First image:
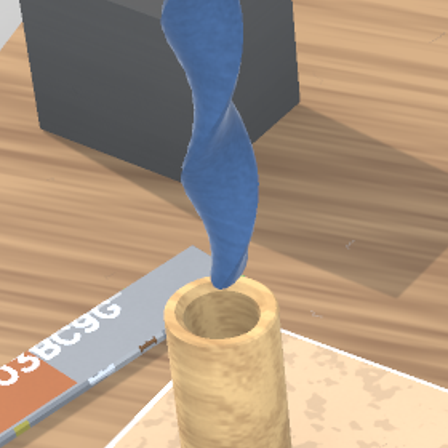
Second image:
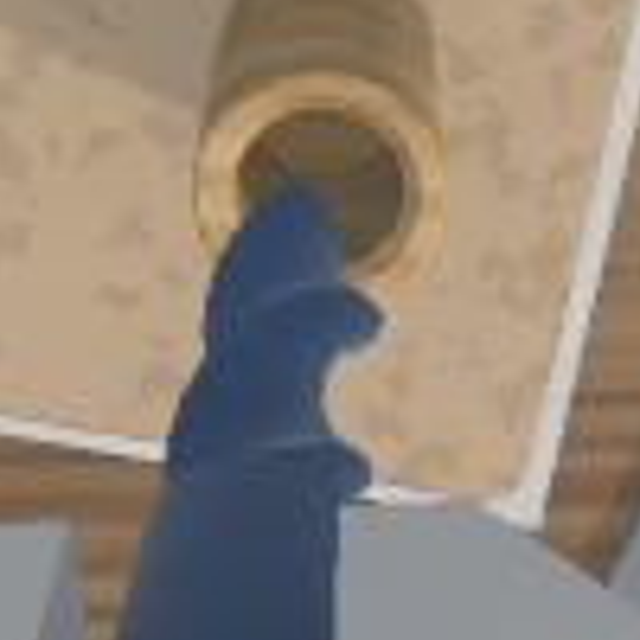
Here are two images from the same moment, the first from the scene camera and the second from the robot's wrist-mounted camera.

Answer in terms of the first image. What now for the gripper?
Swing the gripped bit's tail end 4° away from the camera, pivoting on its leading end. Move the gripped bit 2.2 mm left and 1.9 mm towards the camera. Then slide it straight in.
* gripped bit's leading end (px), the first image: (229, 264)
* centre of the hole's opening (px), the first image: (221, 309)
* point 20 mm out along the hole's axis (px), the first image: (210, 214)
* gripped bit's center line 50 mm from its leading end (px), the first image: (202, 22)
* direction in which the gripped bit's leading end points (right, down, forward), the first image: [-0.03, 0.67, 0.75]
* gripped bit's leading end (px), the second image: (302, 262)
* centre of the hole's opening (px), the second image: (318, 195)
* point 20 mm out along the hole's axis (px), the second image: (313, 282)
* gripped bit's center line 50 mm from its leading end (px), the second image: (263, 496)
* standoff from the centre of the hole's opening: 7.8 mm
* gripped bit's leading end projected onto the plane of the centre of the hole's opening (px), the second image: (304, 229)
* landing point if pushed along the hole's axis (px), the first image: (233, 300)

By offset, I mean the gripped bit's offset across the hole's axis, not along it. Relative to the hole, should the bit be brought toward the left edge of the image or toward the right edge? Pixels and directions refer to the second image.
It should be brought toward the right edge.

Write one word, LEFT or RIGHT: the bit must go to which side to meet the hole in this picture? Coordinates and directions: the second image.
RIGHT
